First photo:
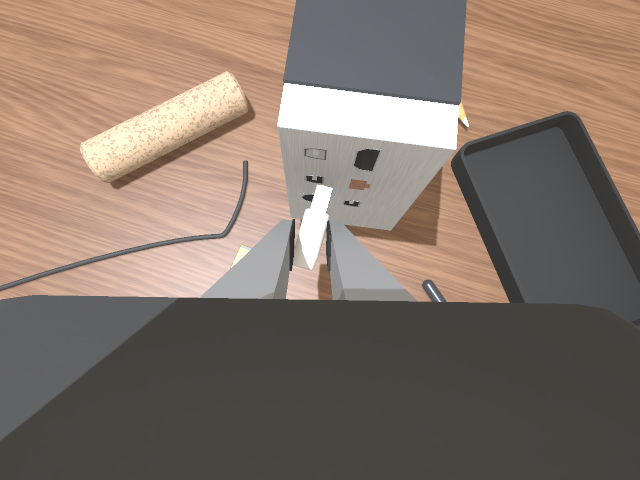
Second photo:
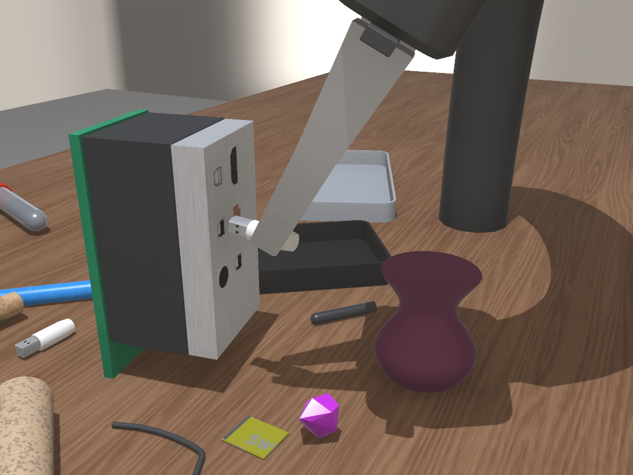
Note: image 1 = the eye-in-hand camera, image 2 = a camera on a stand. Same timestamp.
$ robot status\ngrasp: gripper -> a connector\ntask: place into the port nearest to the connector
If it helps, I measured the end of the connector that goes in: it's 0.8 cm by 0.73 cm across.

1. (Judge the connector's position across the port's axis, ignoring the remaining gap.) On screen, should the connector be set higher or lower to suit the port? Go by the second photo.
lower
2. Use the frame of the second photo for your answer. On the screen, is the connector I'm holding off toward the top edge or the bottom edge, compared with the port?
top
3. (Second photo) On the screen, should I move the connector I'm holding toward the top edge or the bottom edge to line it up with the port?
bottom
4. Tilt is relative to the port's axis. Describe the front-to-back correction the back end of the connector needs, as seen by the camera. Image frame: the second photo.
Leaning away from the camera
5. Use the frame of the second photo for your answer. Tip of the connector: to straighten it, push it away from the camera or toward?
Toward
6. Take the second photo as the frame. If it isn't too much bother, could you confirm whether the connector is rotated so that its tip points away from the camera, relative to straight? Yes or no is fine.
Yes
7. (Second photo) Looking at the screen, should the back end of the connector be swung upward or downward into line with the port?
upward
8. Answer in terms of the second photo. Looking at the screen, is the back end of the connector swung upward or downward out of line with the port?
downward
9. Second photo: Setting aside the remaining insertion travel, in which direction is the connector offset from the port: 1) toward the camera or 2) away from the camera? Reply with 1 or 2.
2
